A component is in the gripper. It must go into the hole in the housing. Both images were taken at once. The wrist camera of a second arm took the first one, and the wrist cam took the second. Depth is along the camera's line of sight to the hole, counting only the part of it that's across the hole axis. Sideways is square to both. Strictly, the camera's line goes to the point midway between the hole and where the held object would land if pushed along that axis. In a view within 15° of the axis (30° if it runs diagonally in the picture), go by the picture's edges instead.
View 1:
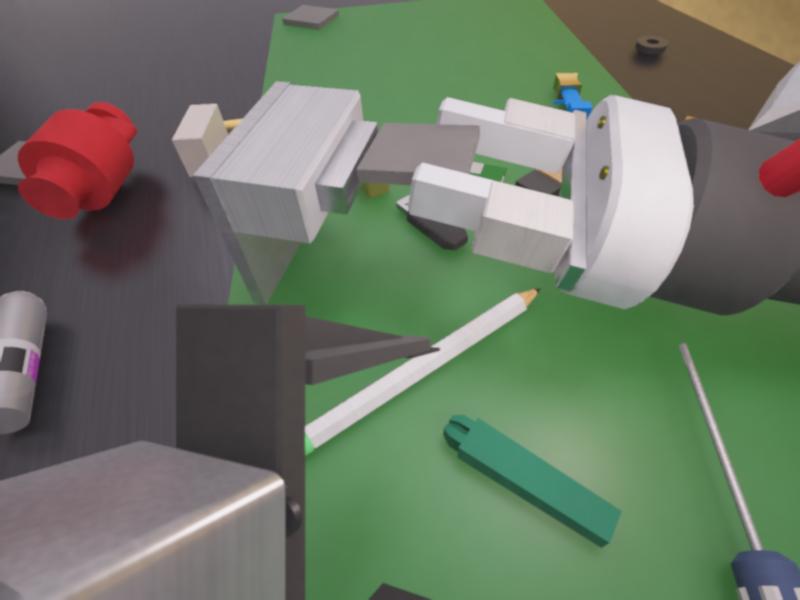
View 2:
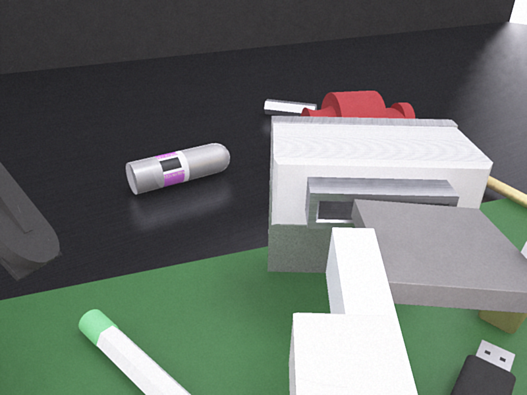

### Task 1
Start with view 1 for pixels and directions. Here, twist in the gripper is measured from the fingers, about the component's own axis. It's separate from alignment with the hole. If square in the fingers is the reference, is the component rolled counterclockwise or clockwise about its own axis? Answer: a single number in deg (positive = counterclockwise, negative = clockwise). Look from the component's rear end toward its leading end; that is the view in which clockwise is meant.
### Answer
-3
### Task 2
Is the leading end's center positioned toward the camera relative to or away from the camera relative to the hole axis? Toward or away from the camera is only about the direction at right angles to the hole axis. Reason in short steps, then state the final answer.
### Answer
View 1: leading end at (371,150), hole at (362,166)
View 2: leading end at (414,212), hole at (381,212)
Let g be the gap along the axis, d the offset away from view 1's camera, and s the offset downward in view 1
s ≈ -6.8 mm
In view 1 it looks 3.2 mm out along the axis: 0.95 g + 0.3 d + 0.01 s = 3.2
In view 2 it looks 3.5 mm out along the axis: 0.56 g + 0.73 d + 0.39 s = 3.5
Solving: g = 1.0 mm, d = 7.6 mm
Final answer: Away
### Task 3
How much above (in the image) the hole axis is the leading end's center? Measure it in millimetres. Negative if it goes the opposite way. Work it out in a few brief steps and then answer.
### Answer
Leading end at (371,150), hole at (362,166)
Gap along the axis ≈ 1.0 mm
Pushed straight in, it lands at (369,150)
Its miss has a component of 16.5 px up in the image
Scale that way ≈ 2.43 px/mm
Offset = 16.5 / 2.43 = 6.8 mm
Final answer: 6.8
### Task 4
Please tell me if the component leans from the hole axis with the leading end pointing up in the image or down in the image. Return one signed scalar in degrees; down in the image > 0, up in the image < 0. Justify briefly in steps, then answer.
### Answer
Leading end at (371,150)
30 mm back along its center line: (439,153)
If it were straight, that would be at (439,158)
The difference has a component of 4.6 px up in the image
At about 2.5 px/mm, that's 4.6 / 2.5 = 1.8 mm
Its rear end leans asin(1.8 / 30) = 3° that way, so its leading end points down in the image
Final answer: 3
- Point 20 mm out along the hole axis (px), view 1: (408,171)
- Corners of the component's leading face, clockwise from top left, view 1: (383,122), (385,135), (358,182), (356,169)
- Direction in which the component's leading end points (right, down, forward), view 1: [-0.96, -0.12, 0.25]
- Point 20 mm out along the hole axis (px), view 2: (396,249)
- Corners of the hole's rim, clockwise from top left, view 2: (319,202), (447,204), (442,223), (317,220)
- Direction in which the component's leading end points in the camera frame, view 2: [0.02, -0.42, 0.91]
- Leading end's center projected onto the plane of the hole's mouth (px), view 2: (413,210)
